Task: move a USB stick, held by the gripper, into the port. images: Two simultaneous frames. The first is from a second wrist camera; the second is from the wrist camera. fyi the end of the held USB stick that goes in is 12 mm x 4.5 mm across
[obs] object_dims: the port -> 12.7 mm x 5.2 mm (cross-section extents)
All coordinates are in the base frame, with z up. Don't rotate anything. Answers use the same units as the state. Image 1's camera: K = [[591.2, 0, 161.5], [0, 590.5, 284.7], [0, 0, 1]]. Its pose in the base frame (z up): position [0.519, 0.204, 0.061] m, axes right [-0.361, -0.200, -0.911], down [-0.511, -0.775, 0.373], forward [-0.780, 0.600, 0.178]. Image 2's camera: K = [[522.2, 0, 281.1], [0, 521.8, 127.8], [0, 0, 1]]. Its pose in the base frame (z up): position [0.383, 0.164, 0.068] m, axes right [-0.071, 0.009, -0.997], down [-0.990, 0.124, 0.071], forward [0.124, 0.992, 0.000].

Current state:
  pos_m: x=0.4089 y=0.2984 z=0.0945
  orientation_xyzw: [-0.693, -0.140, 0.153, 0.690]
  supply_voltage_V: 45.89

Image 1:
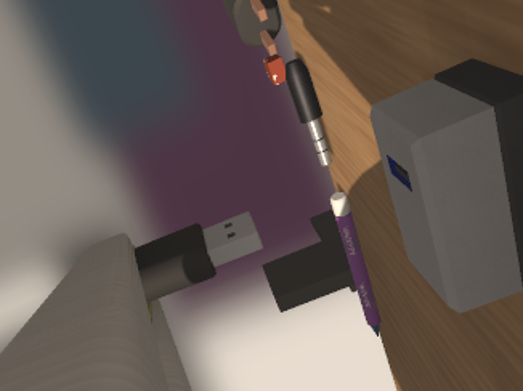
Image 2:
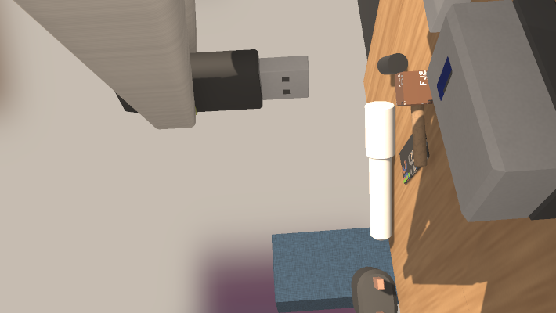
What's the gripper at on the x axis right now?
0.4089
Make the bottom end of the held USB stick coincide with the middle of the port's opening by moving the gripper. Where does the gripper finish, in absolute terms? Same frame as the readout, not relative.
x=0.4062 y=0.2999 z=0.0603
